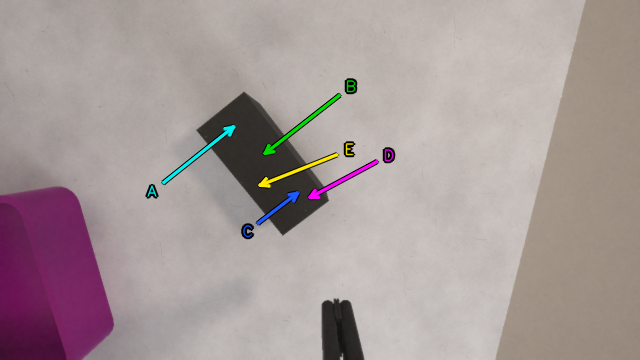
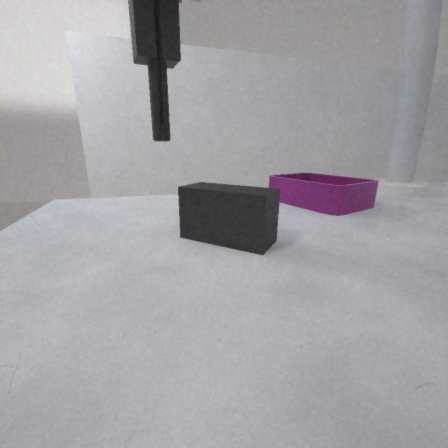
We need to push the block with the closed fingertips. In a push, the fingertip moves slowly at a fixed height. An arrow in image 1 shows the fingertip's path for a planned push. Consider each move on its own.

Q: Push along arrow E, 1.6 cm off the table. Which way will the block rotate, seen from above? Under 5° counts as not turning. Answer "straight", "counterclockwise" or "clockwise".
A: clockwise

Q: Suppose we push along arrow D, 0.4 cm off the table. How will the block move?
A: It slides, and turns clockwise by about 25° (seen from above).

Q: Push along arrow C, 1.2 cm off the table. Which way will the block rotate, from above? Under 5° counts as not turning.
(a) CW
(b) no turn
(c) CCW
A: c

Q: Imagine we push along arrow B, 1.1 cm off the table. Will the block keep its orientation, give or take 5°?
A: No.
